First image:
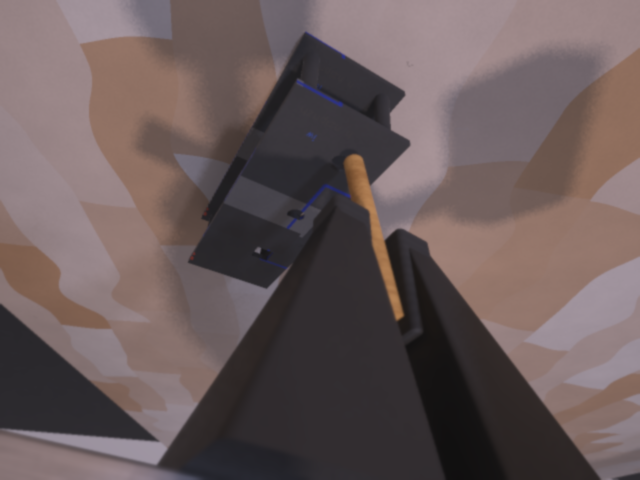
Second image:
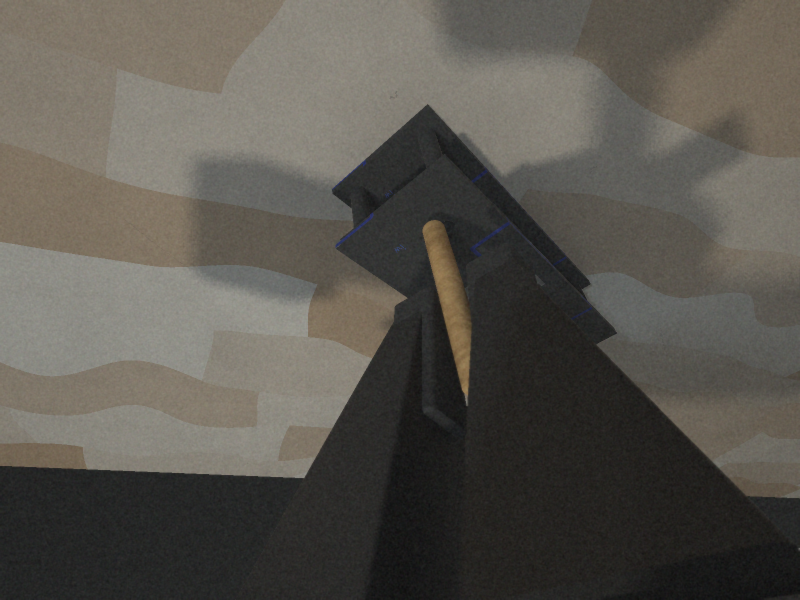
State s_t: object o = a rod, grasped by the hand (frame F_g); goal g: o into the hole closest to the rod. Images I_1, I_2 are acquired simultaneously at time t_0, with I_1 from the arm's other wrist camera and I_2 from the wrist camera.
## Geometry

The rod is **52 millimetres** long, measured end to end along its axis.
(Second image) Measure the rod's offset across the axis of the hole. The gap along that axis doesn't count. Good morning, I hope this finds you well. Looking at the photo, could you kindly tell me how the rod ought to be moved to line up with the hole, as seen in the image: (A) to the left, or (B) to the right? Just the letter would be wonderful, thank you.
B

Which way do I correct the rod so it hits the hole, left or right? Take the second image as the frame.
right

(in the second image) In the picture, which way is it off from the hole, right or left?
left

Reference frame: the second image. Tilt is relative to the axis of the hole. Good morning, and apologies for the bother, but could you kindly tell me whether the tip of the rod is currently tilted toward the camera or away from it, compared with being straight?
Away

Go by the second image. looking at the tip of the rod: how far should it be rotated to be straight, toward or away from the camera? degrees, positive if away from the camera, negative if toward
-10°

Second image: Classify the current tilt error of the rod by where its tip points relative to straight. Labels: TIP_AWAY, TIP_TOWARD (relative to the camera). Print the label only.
TIP_AWAY

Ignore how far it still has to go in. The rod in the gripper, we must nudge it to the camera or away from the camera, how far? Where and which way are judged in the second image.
Away from the camera, 6.4 mm.

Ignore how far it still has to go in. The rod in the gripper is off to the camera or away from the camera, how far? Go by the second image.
To the camera, 6.4 mm.

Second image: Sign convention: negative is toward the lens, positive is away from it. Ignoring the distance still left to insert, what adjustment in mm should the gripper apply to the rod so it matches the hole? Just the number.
6.4
